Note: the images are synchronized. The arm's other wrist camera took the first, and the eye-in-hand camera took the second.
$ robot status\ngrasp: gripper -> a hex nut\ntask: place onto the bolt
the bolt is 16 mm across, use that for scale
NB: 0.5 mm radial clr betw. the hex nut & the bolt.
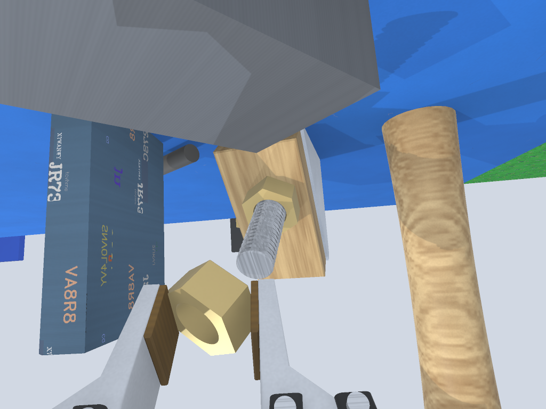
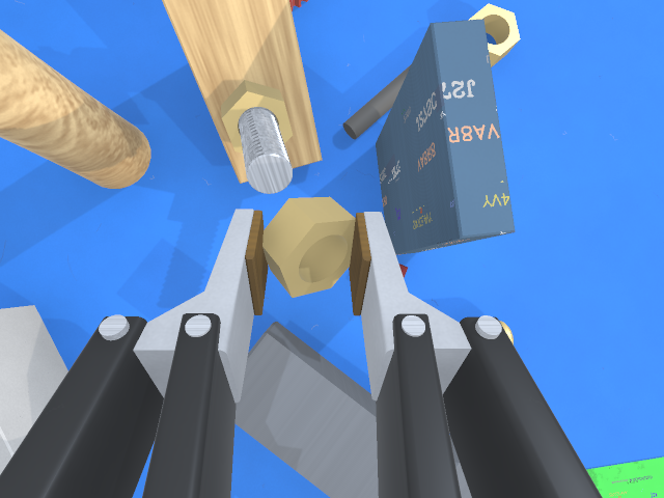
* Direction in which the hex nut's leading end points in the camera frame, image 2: [-0.57, -0.57, 0.59]
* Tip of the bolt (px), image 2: [270, 175]
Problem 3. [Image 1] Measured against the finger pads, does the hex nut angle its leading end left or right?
Right
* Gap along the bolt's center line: 22.7 mm
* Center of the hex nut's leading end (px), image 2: [299, 233]
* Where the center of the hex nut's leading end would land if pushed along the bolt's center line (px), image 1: [239, 250]
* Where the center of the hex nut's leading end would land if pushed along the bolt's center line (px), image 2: [287, 192]
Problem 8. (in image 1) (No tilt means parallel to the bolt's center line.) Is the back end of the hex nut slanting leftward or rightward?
It slants leftward.
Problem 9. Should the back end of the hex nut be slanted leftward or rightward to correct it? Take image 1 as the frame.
It should be slanted rightward.
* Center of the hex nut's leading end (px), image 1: [223, 293]
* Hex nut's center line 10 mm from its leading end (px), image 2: [317, 252]
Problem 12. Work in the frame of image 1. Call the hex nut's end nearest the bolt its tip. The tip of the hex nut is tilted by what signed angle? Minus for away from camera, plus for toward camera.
+7°
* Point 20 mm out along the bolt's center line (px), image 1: [242, 304]
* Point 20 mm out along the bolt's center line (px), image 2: [278, 210]
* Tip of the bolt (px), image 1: [254, 266]
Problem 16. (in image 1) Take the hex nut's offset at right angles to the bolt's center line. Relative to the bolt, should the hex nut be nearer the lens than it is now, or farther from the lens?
Farther
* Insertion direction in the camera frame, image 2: [-0.25, -0.67, 0.70]
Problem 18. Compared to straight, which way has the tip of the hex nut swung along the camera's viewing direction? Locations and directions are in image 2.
Toward the camera
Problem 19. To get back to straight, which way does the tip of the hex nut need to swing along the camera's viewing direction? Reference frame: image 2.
Away from the camera
